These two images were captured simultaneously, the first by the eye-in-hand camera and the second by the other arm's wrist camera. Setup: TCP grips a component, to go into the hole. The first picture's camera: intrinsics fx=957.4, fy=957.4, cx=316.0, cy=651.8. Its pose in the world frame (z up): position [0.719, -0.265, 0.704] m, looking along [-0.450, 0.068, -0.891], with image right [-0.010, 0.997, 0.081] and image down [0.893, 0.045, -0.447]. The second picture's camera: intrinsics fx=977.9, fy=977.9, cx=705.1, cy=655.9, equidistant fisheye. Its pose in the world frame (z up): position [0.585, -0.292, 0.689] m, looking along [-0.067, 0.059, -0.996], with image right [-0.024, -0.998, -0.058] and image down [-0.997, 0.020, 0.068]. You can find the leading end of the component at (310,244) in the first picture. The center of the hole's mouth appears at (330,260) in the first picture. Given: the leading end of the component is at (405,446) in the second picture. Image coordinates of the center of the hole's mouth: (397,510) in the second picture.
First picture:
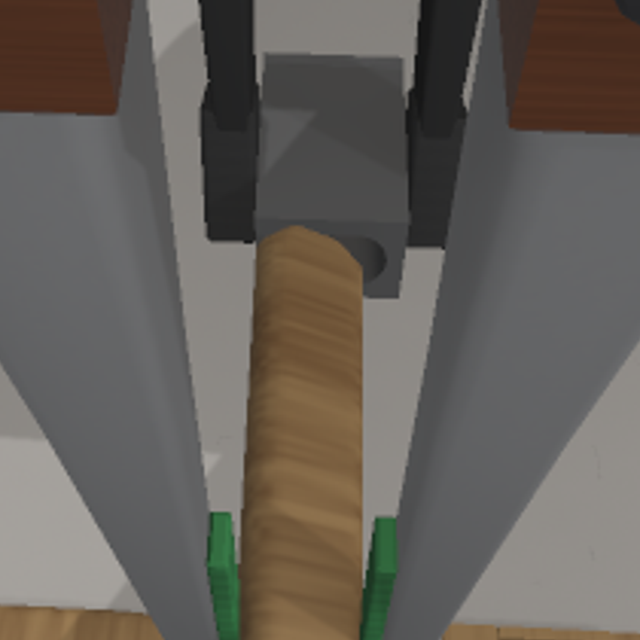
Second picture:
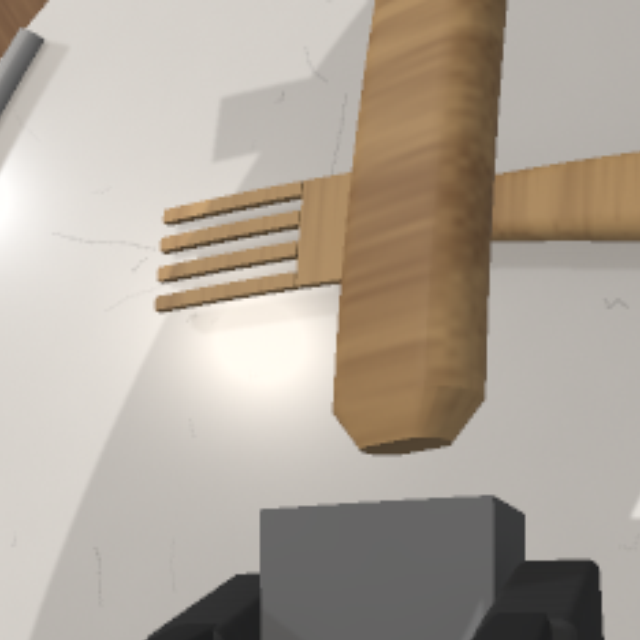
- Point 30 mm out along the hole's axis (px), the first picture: (328,411)
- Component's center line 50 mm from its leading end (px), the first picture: (302,536)
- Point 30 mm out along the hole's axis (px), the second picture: (405,233)
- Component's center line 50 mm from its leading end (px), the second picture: (437,11)
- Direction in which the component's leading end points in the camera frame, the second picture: [0.02, 1.00, 0.00]
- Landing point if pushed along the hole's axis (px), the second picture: (405,499)
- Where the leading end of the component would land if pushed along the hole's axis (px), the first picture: (310,220)
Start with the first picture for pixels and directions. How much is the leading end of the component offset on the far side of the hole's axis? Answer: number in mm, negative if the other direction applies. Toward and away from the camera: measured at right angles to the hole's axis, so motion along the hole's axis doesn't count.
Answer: -7.6
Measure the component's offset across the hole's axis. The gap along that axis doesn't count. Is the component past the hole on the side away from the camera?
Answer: No
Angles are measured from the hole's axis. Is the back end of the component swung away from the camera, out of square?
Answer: Yes
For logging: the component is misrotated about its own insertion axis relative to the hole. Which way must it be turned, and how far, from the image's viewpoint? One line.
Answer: counterclockwise 23 degrees
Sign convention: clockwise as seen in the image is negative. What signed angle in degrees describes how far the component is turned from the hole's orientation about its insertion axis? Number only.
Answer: -23
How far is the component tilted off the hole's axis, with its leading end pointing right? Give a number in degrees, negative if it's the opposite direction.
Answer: 0
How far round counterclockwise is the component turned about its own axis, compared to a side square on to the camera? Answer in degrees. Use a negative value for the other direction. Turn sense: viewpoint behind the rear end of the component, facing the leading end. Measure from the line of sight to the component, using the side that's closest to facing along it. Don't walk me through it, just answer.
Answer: -23
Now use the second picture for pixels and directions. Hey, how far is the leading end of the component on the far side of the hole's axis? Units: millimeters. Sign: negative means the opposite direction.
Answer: -8.2
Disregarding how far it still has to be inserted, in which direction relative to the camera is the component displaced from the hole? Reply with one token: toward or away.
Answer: toward
